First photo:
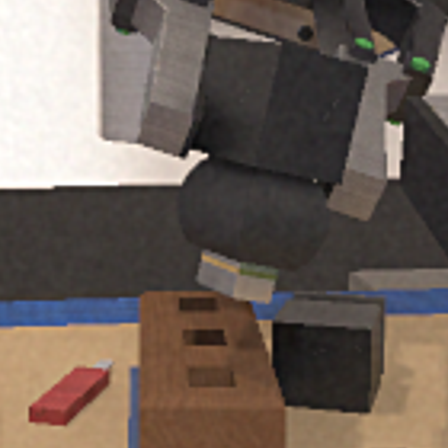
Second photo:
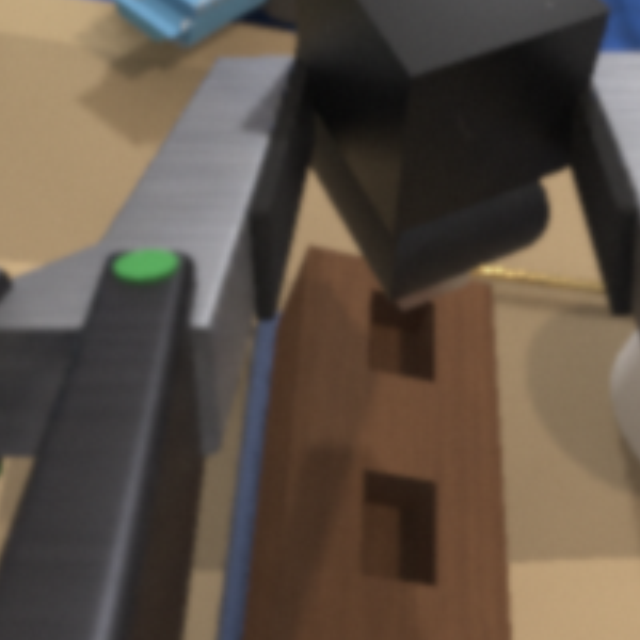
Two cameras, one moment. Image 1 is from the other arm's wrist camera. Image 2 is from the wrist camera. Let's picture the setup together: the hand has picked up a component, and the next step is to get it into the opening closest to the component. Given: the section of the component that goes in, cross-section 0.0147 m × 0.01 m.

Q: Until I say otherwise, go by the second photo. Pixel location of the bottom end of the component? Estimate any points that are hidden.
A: (409, 259)
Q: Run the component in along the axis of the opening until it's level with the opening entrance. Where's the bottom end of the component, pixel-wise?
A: (371, 338)
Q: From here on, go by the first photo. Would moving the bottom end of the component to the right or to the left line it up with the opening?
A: Left
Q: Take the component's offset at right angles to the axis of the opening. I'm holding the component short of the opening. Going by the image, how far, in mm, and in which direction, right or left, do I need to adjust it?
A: 4.6 mm, left
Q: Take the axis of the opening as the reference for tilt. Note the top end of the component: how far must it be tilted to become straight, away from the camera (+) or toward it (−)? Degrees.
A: -7.0°
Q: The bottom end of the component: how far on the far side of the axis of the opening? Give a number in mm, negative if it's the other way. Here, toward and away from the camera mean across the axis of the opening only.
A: 2.1
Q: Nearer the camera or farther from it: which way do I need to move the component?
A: Nearer the camera.
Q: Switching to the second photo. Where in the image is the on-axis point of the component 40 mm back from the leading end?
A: (437, 55)
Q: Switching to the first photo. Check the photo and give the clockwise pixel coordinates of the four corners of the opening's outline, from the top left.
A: (186, 366), (231, 366), (236, 387), (188, 387)
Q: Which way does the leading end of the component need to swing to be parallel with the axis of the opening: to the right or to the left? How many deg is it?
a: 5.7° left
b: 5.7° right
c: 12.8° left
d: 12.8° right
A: d
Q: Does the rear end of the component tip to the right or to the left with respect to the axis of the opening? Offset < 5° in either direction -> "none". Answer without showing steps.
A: Right
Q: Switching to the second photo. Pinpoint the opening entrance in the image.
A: (402, 334)
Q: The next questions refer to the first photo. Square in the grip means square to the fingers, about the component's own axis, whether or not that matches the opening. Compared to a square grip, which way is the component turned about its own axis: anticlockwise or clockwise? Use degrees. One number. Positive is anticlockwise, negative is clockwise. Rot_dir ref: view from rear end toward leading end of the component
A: 27.9
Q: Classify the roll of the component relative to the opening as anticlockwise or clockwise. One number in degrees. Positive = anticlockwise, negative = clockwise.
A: 29.4
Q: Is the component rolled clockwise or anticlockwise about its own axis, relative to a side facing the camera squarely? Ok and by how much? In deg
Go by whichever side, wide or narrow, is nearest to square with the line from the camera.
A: Anticlockwise, 35.7°
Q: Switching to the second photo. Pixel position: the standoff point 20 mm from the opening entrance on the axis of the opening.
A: (446, 249)
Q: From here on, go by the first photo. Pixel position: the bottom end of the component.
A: (232, 293)
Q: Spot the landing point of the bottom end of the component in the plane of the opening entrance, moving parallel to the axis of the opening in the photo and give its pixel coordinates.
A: (231, 374)
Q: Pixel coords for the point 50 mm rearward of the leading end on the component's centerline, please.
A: (285, 69)
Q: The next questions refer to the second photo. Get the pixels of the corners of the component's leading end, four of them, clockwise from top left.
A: (356, 233), (416, 210), (464, 285), (402, 311)
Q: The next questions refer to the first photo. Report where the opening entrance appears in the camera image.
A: (210, 376)
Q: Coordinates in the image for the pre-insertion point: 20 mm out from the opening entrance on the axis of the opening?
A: (210, 287)
